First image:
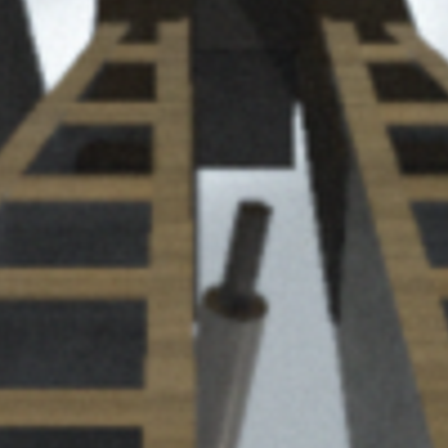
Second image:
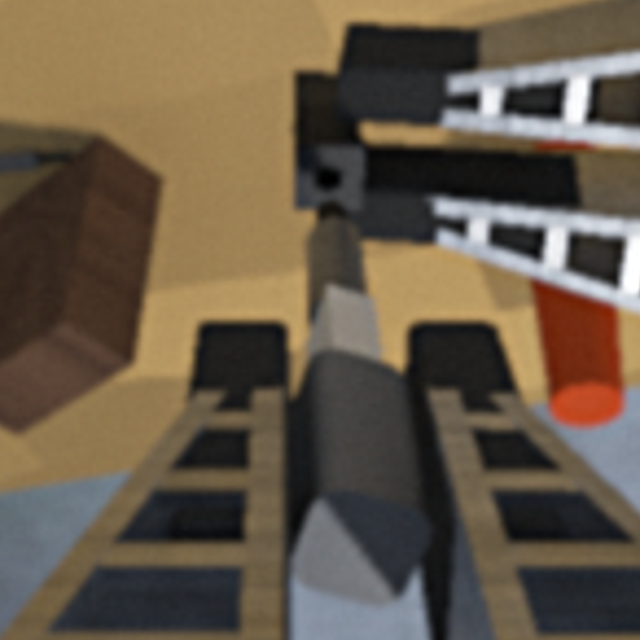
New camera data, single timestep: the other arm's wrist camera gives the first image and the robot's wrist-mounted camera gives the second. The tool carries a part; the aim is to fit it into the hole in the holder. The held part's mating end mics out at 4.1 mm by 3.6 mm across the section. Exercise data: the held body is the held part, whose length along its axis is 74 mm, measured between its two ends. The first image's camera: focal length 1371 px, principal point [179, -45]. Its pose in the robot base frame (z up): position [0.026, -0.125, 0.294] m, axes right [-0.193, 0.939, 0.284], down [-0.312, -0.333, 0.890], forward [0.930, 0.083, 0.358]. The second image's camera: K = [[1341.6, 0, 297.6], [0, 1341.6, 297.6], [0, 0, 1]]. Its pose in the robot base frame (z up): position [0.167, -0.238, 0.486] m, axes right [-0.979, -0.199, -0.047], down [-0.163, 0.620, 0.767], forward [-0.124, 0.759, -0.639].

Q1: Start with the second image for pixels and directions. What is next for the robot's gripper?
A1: Tilt the part's back end 9° further from the camera, pivoting on its tip. Twist it 18° anticlockwise, as seen from its back end. Shift the part 1.3 mm nearer to the camera. Then push it straight in.
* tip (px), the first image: [254, 207]
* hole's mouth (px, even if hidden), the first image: [242, 148]
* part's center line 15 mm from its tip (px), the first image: [228, 334]
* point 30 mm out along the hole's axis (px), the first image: [238, 405]
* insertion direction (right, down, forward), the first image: [0.00, -0.95, -0.32]
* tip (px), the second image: [330, 212]
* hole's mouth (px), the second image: [328, 179]
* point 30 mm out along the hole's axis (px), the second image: [336, 306]
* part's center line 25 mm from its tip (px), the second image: [337, 291]
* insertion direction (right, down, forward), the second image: [-0.01, -0.56, 0.83]
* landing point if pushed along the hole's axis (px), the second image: [328, 187]
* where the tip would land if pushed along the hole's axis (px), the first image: [256, 148]
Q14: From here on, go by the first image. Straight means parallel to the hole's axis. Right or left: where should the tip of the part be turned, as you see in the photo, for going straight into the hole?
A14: left
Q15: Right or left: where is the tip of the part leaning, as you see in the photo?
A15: right
